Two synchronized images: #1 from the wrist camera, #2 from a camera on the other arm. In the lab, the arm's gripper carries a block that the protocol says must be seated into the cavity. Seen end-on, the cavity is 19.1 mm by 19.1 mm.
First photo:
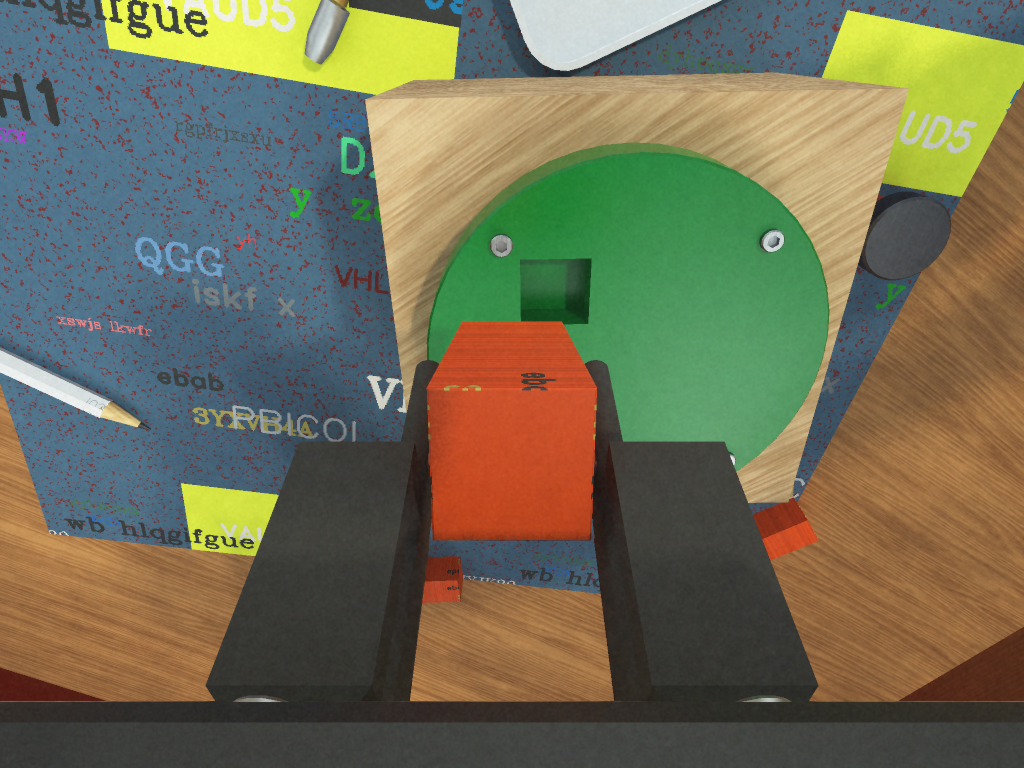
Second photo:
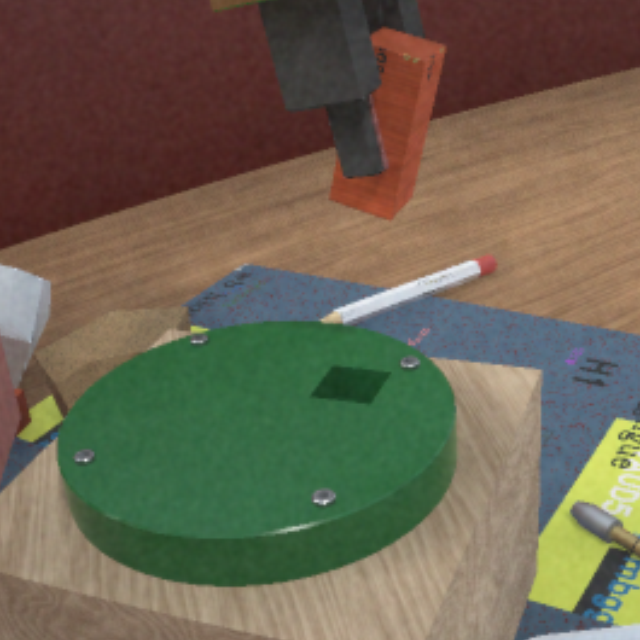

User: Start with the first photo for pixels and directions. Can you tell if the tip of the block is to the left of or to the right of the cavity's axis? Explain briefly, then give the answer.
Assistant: Leading end at (512, 369), cavity at (555, 292)
Gap along the axis ≈ 54.2 mm
Pushed straight in, it lands at (511, 272)
Its miss has a component of 41.2 px to the left
Scale that way ≈ 3.68 px/mm
Offset = 41.2 / 3.68 = 11.2 mm
=> left
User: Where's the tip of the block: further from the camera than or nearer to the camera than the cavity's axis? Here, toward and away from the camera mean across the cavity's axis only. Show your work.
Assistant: The first photo: leading end at (512, 369), cavity at (555, 292)
The second photo: leading end at (371, 199), cavity at (350, 384)
Let g be the gap along the axis, d the offset away from the first photo's camera, and s the offset to the right in the first photo
s ≈ -11.2 mm
In the first photo it looks 12.7 mm out along the axis: 0.37 g + 0.92 d + 0.09 s = 12.7
In the second photo it looks 51.2 mm out along the axis: 0.87 g + 0.15 d - 0.48 s = 51.2
Solving: g = 53.8 mm, d = -6.8 mm
=> nearer
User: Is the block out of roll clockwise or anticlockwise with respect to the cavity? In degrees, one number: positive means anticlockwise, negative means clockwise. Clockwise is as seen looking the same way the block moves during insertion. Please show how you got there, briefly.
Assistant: Across its leading end, its midline runs from (463, 369) to (560, 369)
Matched to the cavity, that would run from (463, 370) to (560, 369)
So it's rolled about 1° clockwise
=> -1
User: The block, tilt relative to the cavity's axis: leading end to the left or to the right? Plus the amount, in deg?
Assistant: 2° left
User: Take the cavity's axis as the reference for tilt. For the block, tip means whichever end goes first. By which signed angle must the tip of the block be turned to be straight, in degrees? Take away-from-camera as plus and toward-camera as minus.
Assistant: -15°
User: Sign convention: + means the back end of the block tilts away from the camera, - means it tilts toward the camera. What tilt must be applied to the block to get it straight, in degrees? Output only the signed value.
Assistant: +15
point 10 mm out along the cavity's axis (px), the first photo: (557, 307)
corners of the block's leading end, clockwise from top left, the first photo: (462, 321), (561, 321), (559, 416), (464, 416)
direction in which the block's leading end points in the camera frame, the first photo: [0.00, -0.26, 0.97]
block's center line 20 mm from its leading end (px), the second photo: (384, 134)
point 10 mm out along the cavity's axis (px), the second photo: (348, 354)
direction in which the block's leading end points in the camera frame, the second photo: [-0.17, 0.81, 0.56]
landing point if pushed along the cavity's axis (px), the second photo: (383, 367)
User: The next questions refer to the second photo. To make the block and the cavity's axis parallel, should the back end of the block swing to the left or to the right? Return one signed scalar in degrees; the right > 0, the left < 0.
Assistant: -14
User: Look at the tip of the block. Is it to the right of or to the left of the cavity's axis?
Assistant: right
